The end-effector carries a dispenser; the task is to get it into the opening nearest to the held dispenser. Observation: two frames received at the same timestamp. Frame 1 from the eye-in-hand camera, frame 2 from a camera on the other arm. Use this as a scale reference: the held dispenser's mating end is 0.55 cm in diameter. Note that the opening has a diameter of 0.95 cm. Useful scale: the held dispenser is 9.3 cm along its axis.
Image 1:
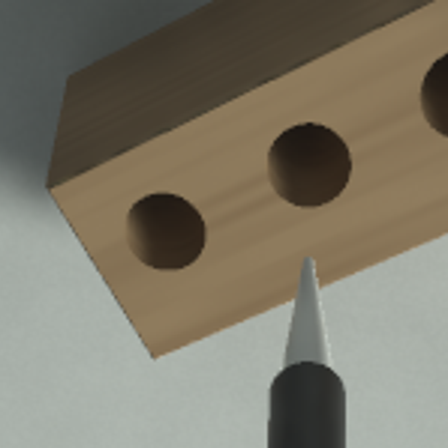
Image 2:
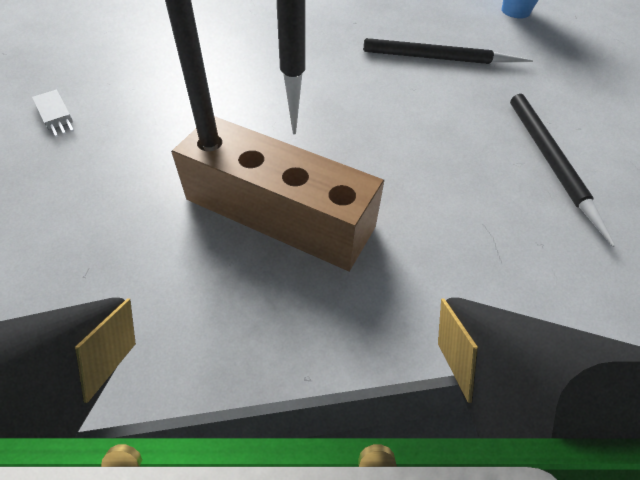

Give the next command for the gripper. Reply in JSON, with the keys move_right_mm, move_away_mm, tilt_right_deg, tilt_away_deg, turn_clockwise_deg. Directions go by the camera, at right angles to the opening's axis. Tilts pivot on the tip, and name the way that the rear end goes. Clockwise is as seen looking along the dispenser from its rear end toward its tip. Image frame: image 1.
{"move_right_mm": 0.1, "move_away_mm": 0.0, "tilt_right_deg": 0, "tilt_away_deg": 0, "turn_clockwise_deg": 0}
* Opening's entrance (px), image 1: (308, 166)
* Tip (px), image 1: (308, 261)
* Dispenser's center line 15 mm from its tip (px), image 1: (307, 345)
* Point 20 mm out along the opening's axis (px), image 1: (309, 265)
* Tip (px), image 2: (294, 133)
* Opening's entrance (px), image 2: (295, 176)
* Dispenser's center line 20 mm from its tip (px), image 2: (292, 77)
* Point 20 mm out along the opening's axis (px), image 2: (294, 131)
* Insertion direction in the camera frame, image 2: [-0.02, 0.60, 0.80]
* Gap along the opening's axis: 19 mm
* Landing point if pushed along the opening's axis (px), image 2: (295, 176)
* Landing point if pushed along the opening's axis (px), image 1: (307, 166)
